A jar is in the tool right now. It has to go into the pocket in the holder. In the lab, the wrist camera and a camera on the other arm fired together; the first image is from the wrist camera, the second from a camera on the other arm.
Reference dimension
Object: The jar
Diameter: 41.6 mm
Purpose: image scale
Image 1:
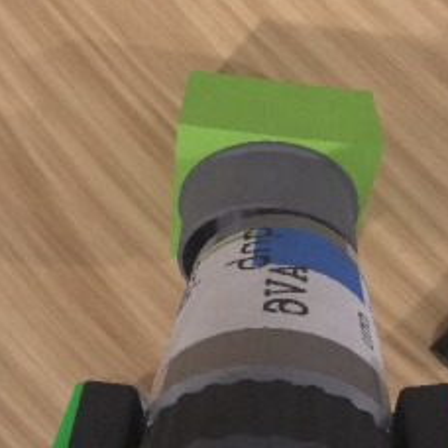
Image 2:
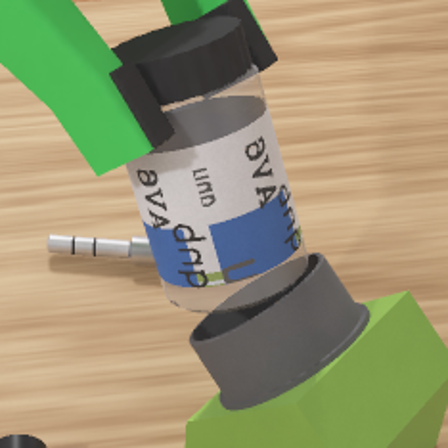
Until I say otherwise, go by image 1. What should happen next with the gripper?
Swing the jar's rear end 22° away from the viewer, pivoting on its leading end. Shift the jar 3 mm to the left and 1 mm away from the viewer. Then slide it straight in.
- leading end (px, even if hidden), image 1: (278, 286)
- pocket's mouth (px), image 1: (267, 266)
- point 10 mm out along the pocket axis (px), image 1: (266, 297)
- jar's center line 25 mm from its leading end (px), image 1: (274, 346)
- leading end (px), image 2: (237, 280)
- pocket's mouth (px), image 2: (255, 297)
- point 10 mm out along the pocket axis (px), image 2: (235, 267)
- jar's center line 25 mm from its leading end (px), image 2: (214, 199)
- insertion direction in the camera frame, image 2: [0.55, 0.83, -0.01]
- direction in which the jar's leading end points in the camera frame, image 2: [0.28, 0.93, 0.24]
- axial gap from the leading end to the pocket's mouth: 7 mm
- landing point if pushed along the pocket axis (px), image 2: (251, 301)
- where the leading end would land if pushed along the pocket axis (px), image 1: (278, 264)
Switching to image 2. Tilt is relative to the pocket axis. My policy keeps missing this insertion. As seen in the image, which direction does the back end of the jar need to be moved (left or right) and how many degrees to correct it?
Left, 16 degrees
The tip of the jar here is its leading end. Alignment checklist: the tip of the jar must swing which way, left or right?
right
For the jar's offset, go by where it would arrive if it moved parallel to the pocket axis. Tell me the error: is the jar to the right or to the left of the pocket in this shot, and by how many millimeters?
To the left, 1 millimeter
